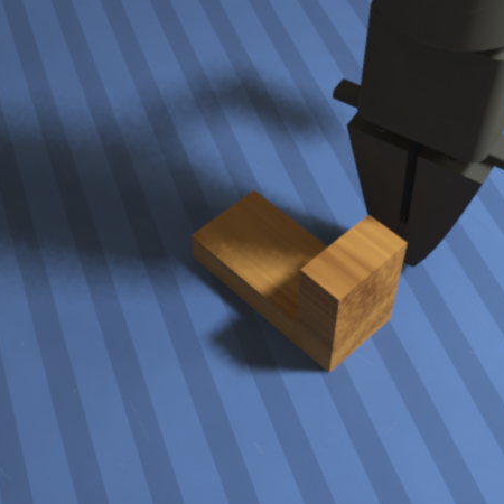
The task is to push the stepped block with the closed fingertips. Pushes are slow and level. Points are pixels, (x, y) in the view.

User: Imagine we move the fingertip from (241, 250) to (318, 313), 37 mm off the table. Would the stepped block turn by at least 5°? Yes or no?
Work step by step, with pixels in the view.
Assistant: In the view, it goes mostly right.
The center of mass is at (310, 279). Projected to the push's height, it's at (312, 258).
The push's line passes below the center of mass.
Pushing right, below the center of mass, turns it counterclockwise.
Answer: Yes
